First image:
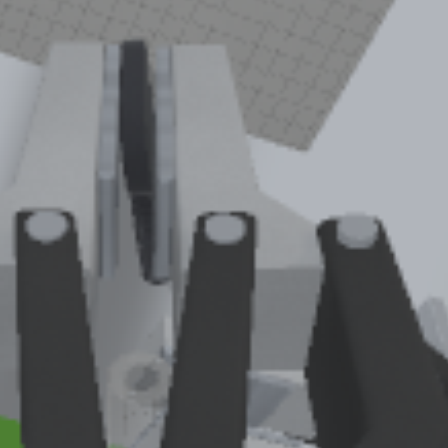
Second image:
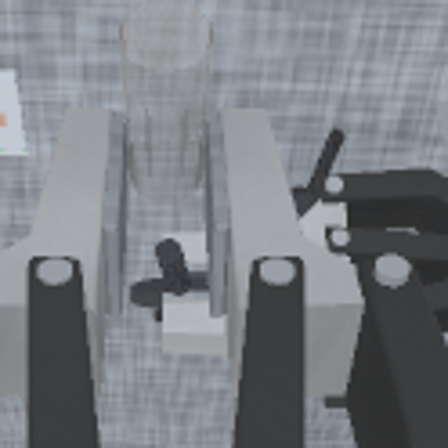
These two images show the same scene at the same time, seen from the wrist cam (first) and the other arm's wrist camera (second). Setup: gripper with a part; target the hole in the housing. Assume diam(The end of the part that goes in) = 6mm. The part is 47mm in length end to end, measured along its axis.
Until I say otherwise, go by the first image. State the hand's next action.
Tilt the part's tail end 6.1° right and 5.5° to the far side, pivoting on its tip. Shift the part 2.8 mm left. Then guide it straight in.
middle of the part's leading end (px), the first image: [158, 272]
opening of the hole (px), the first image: [140, 376]
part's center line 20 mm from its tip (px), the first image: [147, 195]
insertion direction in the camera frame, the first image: [-0.03, 0.87, 0.49]
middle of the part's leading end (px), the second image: [168, 250]
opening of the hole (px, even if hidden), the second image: [166, 172]
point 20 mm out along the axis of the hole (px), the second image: [166, 218]
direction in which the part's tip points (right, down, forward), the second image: [-0.09, -0.49, -0.86]
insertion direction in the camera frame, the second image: [0.00, -0.59, -0.81]
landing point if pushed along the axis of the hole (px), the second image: [168, 185]
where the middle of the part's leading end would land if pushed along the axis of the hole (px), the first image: [154, 378]
